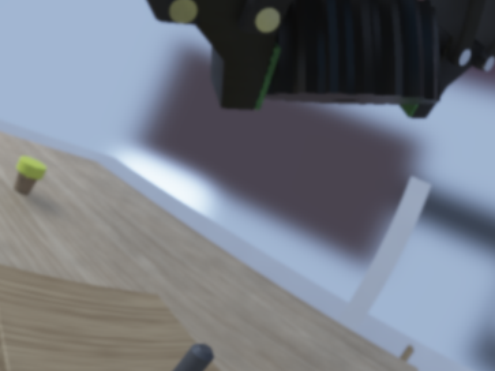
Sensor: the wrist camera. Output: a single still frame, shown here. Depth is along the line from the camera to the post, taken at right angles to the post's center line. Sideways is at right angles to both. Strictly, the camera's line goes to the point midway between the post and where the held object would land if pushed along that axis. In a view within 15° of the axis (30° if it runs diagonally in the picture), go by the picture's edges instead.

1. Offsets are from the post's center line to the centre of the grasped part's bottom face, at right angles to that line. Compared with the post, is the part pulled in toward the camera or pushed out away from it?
Pushed out

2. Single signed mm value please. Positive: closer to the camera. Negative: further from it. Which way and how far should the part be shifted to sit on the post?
9.2

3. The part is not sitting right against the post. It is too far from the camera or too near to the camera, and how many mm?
Too far from the camera, by 9.2 mm.

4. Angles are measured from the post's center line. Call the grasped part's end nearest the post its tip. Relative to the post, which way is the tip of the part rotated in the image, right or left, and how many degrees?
Right, 18.5 degrees

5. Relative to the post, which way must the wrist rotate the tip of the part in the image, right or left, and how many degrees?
Left, 18.5 degrees

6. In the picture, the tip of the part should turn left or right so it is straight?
left

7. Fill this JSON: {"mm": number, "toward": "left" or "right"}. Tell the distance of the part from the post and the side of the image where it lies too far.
{"mm": 1.6, "toward": "right"}
